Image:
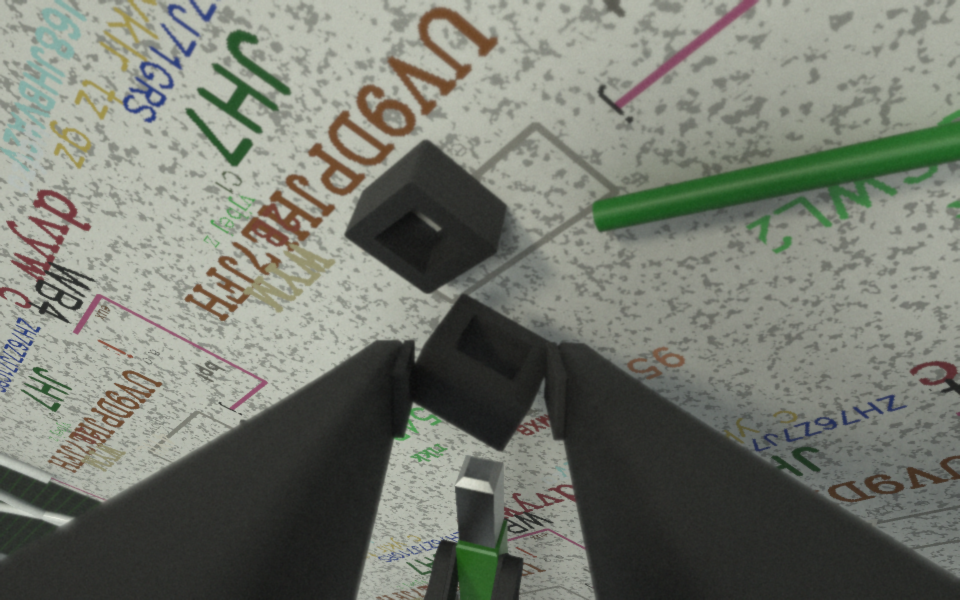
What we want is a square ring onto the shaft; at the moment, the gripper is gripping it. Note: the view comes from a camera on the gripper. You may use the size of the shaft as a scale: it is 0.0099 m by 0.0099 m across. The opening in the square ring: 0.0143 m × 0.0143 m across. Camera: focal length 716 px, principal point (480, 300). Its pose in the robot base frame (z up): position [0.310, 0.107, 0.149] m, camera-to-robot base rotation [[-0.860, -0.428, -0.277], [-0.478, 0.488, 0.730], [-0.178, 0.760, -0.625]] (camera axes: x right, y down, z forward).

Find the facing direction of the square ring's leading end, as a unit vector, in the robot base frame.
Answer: [-0.14, 0.95, 0.29]
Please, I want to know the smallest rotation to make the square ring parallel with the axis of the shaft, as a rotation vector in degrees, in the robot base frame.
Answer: [-3, -8, 23]
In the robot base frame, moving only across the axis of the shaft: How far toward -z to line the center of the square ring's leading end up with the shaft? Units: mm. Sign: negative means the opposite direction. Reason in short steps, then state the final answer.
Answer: Move to the right ≈ 1.5 mm, along [-0.84, -0.49, -0.22]
Move further from the camera ≈ 2.7 mm, along [0.08, 0.29, -0.95]
z: 1.5 × -0.22 + 2.7 × -0.95 = -2.9 mm
Answer: 2.9
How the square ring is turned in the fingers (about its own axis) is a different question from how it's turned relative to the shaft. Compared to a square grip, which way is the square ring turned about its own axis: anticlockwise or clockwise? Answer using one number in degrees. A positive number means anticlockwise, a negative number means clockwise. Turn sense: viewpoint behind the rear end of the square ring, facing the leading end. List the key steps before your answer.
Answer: Across its leading end, its midline runs from (421, 364) to (517, 419)
Square in the fingers, that would run from (416, 375) to (519, 407)
So it's rolled about 19° clockwise
Answer: -19
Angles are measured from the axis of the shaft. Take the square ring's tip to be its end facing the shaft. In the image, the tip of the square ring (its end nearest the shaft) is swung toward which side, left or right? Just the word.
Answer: left
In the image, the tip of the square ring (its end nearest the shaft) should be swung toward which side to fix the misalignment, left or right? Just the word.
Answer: right
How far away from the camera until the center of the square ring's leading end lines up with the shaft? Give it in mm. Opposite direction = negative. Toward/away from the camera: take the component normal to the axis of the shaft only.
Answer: 2.7
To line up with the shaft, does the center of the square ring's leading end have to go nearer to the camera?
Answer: No
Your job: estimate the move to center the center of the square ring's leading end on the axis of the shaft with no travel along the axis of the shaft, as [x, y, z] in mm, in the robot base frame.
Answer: [-1.1, 0.0, -2.9]
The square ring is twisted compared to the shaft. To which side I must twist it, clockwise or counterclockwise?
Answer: Counterclockwise
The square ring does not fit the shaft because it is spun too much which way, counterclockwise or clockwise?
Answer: clockwise
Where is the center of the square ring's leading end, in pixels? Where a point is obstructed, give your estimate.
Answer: (469, 391)
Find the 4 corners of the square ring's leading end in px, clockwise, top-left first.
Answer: (440, 336), (531, 388), (501, 454), (398, 395)
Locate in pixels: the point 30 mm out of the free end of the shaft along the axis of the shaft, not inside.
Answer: (475, 383)
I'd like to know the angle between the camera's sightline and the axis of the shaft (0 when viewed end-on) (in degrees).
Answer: 38
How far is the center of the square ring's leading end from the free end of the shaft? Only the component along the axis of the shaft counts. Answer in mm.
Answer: 30.2 mm
